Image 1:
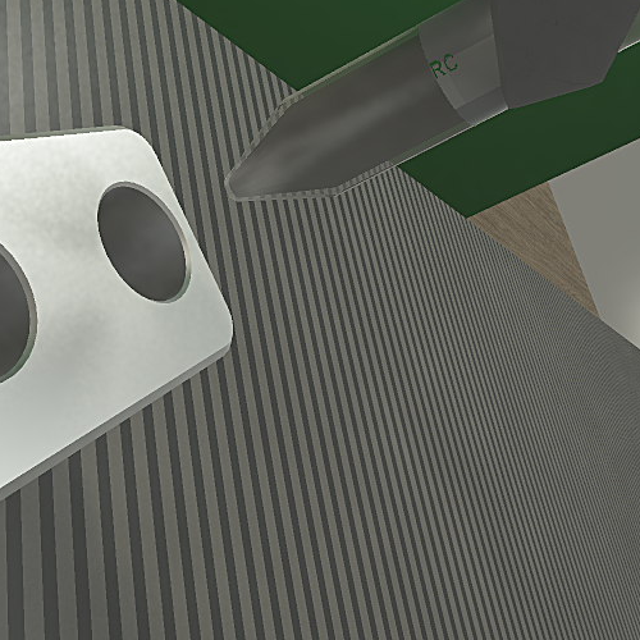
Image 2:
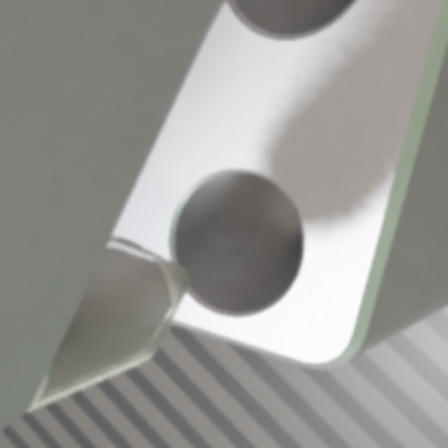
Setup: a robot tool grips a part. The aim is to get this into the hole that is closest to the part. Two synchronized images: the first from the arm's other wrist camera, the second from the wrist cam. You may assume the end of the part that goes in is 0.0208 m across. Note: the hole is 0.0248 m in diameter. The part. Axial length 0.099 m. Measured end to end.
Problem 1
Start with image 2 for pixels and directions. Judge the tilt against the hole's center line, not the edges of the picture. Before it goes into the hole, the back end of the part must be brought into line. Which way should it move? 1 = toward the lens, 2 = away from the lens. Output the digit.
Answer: 2
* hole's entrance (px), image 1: (147, 241)
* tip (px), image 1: (232, 189)
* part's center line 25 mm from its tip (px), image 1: (338, 132)
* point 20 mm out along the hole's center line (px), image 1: (229, 200)
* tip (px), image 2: (175, 280)
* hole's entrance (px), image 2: (233, 244)
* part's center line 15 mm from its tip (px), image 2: (125, 298)
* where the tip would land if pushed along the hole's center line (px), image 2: (240, 255)
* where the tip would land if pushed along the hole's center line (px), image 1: (147, 232)

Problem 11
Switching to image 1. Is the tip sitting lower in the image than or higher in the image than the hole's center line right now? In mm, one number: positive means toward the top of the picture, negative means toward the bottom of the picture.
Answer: 1.5

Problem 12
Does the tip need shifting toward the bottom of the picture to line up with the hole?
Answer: yes

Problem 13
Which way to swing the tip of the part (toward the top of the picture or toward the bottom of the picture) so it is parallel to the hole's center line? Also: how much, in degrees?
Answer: up, 1°

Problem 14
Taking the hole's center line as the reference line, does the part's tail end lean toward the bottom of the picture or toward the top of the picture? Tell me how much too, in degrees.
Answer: up, 1°
